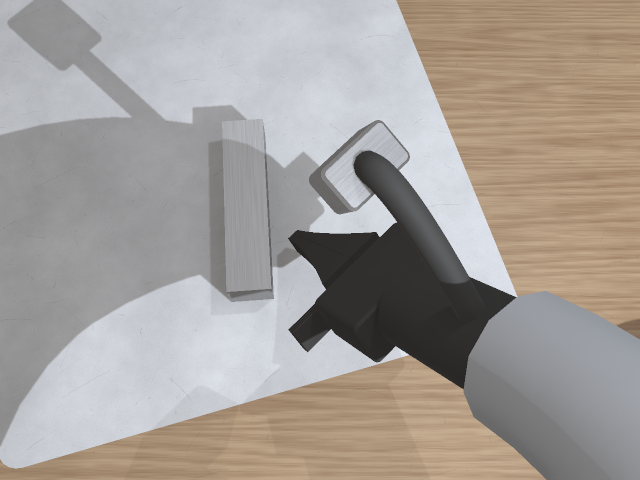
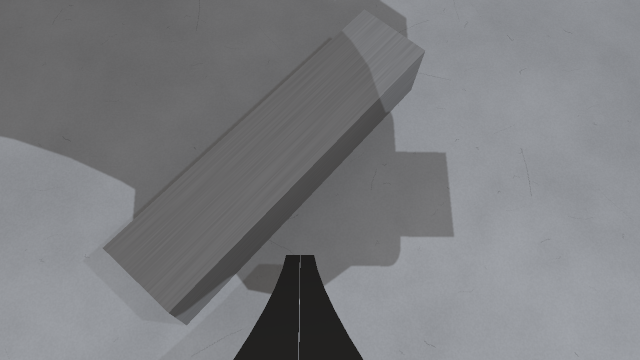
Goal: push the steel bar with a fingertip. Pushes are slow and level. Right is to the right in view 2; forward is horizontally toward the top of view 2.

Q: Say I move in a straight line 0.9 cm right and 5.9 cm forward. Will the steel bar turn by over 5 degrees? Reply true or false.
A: true

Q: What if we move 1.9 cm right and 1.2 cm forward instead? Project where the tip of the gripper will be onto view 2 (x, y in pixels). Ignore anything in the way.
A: (354, 237)
